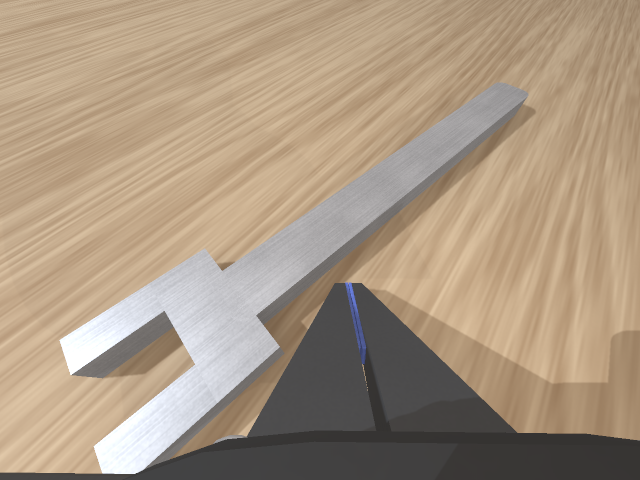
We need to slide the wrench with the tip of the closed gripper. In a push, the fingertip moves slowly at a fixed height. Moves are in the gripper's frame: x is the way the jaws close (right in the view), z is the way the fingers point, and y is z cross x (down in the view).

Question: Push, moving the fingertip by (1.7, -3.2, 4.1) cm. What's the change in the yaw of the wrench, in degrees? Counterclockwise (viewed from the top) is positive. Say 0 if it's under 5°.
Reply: 0
